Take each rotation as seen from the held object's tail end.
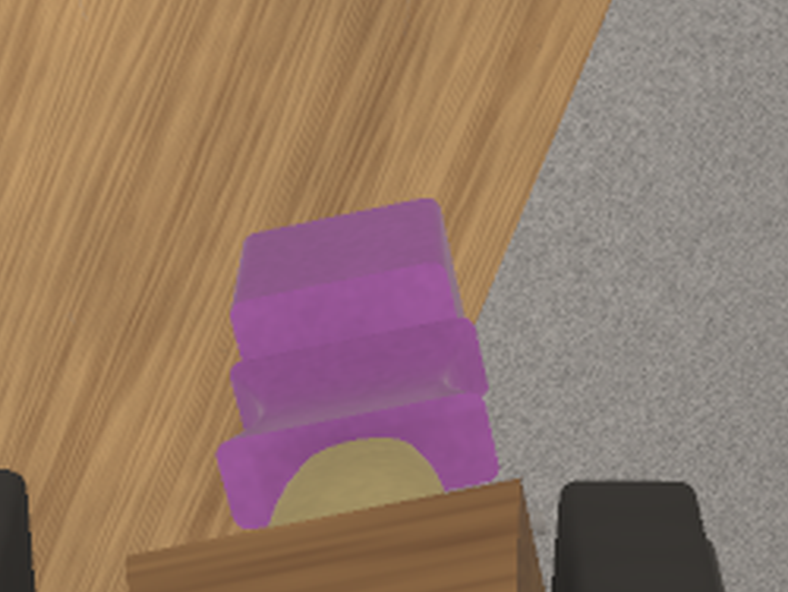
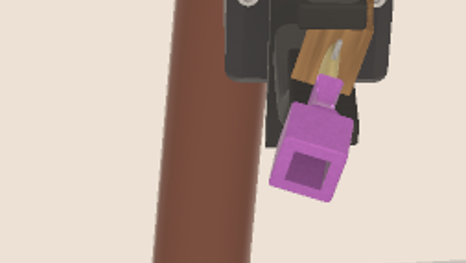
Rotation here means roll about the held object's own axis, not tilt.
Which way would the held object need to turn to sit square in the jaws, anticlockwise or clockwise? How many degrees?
Clockwise, 14 degrees
